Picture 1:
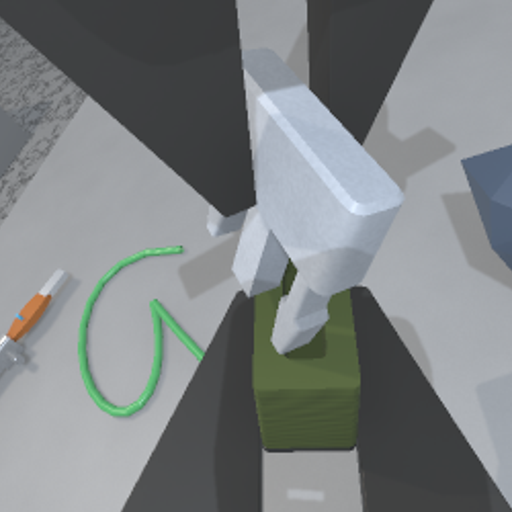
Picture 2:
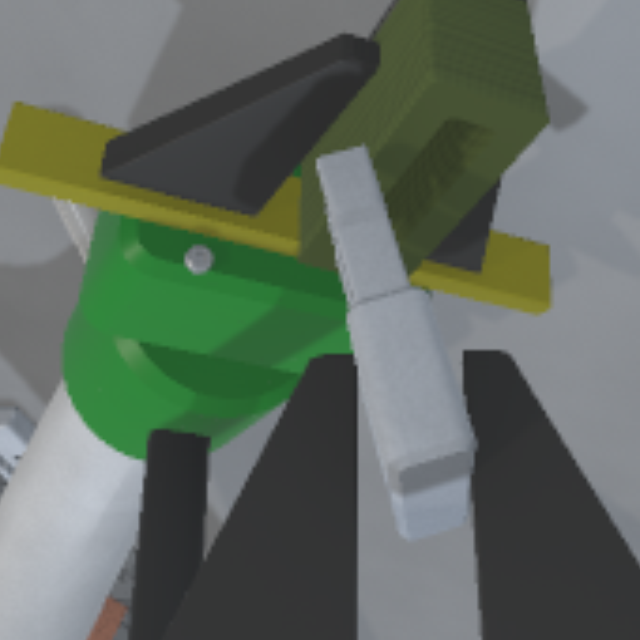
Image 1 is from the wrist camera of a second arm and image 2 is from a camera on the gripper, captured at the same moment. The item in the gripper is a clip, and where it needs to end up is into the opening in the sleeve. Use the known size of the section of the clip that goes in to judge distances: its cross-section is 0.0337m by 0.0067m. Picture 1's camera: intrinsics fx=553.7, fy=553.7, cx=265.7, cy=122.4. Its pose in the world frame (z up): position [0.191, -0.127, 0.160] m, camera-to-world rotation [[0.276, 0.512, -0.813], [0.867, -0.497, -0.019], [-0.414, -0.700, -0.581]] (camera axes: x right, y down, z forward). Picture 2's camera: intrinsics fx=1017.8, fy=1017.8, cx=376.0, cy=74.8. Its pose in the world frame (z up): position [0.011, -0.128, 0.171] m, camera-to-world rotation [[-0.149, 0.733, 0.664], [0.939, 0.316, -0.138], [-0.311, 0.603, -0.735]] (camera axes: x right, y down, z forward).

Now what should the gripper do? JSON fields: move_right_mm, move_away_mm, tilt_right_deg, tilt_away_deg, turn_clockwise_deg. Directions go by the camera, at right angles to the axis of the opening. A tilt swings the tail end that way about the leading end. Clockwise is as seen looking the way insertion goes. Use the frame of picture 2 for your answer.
{"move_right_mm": 9.1, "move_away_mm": 1.7, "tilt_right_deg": -14, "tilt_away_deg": -7, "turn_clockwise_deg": 30}

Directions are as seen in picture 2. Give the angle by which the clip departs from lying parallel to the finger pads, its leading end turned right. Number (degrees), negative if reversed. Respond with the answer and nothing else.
-15

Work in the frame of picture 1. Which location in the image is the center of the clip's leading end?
[254, 279]

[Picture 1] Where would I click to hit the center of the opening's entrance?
[301, 275]

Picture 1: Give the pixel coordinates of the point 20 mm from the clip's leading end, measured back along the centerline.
[277, 207]

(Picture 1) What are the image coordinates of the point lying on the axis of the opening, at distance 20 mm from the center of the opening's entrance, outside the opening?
[298, 204]

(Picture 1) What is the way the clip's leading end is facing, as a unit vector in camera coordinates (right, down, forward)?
[-0.20, 0.77, 0.60]

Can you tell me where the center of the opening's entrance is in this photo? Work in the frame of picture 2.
[414, 196]

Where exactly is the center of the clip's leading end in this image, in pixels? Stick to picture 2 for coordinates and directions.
[349, 207]

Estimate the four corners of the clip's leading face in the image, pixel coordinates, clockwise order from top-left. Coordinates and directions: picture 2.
[314, 158], [366, 144], [379, 249], [336, 261]

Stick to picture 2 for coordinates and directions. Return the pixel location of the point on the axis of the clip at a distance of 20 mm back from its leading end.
[388, 340]

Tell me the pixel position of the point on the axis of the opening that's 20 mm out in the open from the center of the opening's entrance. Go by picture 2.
[421, 320]

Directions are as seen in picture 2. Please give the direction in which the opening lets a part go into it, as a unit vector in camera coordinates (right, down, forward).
[-0.02, -0.73, 0.69]

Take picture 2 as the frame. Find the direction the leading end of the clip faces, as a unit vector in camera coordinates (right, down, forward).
[-0.26, -0.78, 0.57]

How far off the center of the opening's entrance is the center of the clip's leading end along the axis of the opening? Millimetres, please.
2.9 mm

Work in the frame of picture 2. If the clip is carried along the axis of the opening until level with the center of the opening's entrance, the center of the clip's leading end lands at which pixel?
[349, 190]

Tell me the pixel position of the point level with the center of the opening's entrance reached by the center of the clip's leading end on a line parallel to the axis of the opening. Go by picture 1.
[256, 288]
